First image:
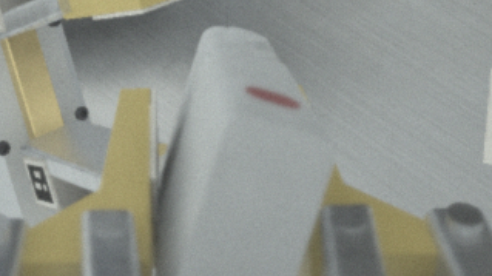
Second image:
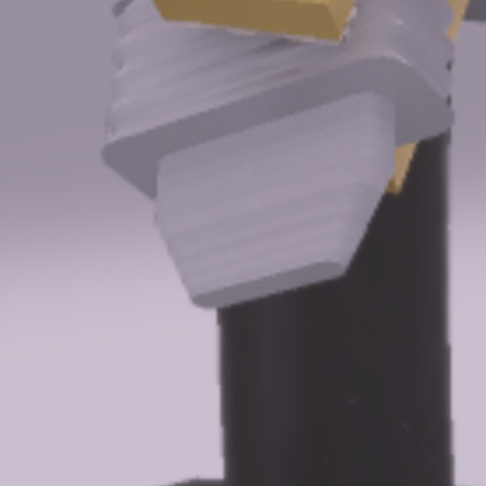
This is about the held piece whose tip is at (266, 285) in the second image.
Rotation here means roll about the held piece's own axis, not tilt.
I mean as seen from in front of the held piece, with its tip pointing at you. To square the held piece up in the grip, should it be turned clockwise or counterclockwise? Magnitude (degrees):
18 degrees clockwise
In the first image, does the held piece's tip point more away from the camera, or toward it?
away
